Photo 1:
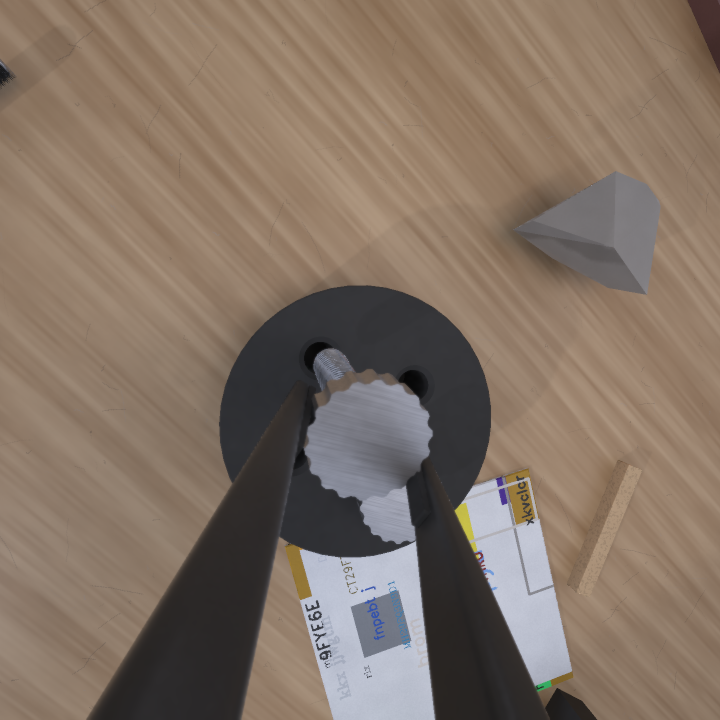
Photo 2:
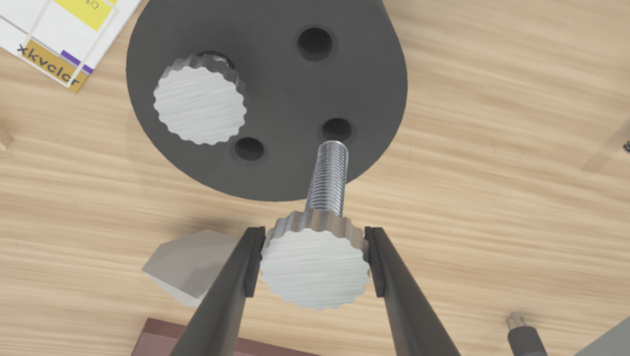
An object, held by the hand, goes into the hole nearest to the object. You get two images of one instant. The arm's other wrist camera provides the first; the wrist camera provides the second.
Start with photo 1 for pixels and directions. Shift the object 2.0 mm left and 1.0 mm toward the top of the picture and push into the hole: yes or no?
No. Swing the object's tail end 2° left and 11° toward the top of the picture, pivoting on its tip. Then make that move, and slide it straight in.
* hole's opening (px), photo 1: [321, 358]
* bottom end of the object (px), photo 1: [330, 364]
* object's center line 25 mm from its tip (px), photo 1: [341, 387]
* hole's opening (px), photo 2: [337, 133]
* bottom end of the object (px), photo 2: [333, 153]
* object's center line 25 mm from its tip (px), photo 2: [327, 189]
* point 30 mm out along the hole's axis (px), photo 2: [342, 182]
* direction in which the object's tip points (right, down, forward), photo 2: [0.12, -0.53, 0.84]
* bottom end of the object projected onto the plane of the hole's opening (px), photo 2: [331, 133]
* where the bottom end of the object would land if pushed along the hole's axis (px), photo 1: [326, 361]
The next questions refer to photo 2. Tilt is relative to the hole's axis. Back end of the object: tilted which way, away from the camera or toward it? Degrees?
Toward the camera, 9°
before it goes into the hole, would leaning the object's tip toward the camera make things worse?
no
